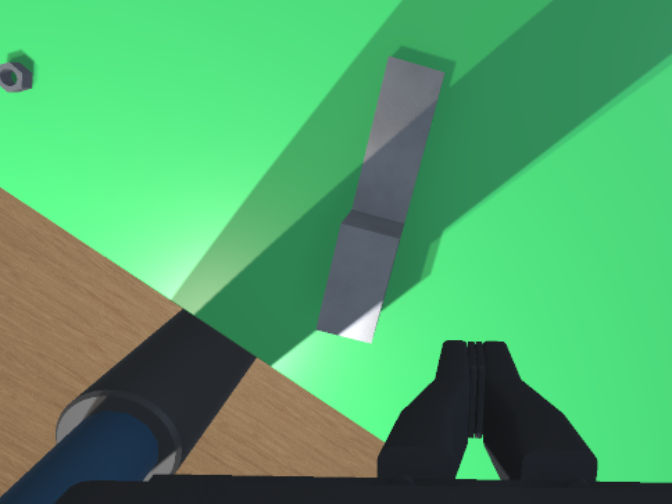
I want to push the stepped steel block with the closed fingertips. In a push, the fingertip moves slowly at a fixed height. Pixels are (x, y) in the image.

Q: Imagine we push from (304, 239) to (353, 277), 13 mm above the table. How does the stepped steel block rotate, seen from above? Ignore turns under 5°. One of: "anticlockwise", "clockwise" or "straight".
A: anticlockwise
